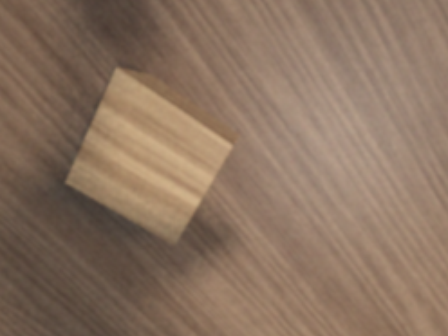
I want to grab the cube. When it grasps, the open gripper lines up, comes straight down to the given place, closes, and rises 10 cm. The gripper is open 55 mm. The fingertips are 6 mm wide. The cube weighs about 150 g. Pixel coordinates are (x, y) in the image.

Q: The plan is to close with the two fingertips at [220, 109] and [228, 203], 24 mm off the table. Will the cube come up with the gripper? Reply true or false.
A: false
